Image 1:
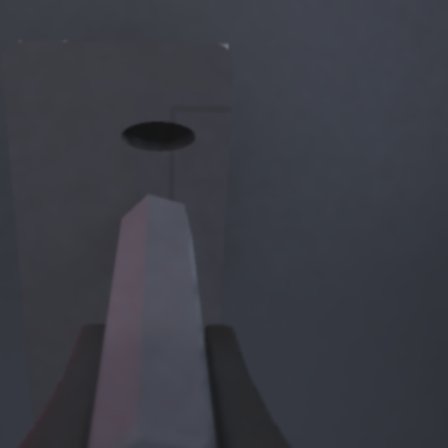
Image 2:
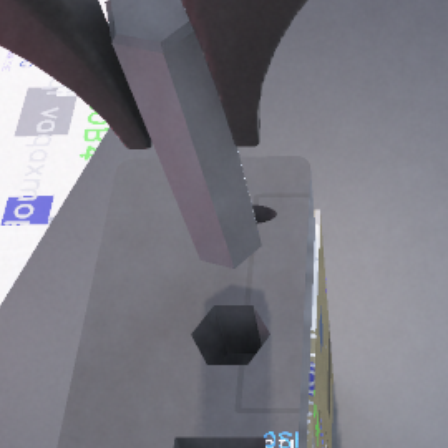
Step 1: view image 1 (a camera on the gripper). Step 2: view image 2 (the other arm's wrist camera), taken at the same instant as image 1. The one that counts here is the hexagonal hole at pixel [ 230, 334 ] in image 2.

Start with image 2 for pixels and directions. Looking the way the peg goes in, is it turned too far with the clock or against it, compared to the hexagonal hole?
With it

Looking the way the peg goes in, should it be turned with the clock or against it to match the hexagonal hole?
Against it

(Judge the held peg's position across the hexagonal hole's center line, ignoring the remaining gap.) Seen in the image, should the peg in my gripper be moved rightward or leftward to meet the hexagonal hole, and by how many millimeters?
Leftward, 4.4 mm

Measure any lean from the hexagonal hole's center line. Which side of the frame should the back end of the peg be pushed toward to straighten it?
Right

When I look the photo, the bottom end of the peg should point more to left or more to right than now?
left

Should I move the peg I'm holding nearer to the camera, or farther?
I should move it nearer.

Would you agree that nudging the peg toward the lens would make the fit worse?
No

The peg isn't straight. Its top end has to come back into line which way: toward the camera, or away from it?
away

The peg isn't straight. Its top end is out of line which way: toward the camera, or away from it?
toward

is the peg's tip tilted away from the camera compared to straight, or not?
yes
